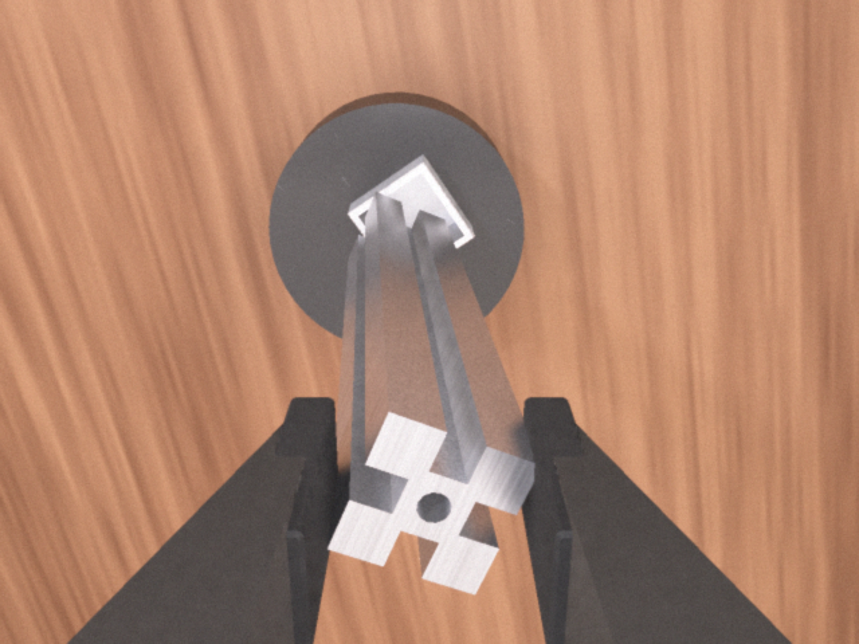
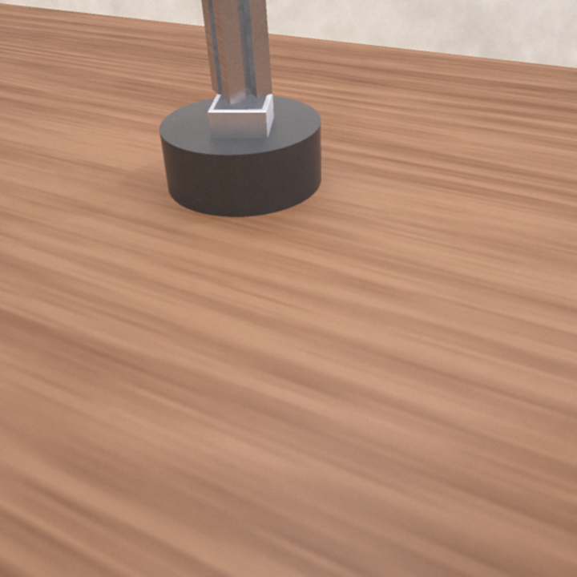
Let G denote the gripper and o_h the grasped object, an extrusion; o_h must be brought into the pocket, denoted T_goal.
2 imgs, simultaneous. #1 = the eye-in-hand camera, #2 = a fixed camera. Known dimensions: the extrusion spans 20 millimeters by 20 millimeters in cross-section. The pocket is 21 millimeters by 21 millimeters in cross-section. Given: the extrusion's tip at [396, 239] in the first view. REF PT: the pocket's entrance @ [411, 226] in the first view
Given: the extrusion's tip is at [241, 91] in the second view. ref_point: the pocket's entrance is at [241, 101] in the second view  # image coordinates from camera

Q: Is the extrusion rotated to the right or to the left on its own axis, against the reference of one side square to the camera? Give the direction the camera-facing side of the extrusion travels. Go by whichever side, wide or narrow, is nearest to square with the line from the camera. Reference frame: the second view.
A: Right

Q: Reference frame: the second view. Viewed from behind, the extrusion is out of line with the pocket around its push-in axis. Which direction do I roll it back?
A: Clockwise

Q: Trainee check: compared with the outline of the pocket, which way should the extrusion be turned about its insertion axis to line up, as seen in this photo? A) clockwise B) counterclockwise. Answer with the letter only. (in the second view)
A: A

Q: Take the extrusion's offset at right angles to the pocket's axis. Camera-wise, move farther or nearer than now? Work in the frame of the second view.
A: Nearer

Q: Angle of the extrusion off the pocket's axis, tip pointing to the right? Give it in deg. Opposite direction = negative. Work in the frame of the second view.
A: 1

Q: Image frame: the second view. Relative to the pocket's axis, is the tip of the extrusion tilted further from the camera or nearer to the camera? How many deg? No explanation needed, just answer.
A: 3° further

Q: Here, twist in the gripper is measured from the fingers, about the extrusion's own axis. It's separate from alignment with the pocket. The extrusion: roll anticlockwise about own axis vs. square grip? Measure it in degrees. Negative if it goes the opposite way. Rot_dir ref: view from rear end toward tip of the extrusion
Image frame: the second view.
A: -23

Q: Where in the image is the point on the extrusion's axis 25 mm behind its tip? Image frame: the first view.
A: [399, 265]

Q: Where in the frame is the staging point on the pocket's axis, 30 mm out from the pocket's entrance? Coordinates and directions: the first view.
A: [411, 258]

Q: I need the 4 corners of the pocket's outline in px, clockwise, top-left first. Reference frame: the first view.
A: [357, 216], [421, 172], [465, 235], [401, 277]

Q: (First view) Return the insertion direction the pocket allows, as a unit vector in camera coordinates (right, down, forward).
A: [-0.02, -0.36, 0.93]

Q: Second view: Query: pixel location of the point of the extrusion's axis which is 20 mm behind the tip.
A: [237, 46]

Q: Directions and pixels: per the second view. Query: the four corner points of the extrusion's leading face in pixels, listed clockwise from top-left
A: [212, 89], [252, 79], [272, 93], [230, 104]

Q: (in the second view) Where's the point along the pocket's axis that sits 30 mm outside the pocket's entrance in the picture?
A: [235, 29]

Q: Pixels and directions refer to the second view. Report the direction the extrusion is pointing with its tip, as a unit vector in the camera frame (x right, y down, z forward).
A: [0.05, 0.79, 0.61]

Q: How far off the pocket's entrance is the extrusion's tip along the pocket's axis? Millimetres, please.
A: 2 mm

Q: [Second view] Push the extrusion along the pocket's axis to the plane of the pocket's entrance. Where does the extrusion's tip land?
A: [242, 96]

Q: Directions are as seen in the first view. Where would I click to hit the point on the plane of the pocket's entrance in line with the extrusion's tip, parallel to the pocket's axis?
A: [396, 237]

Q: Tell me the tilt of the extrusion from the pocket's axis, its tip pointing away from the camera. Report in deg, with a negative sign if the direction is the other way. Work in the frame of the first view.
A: 1

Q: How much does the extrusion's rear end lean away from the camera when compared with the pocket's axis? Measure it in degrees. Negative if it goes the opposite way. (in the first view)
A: -1
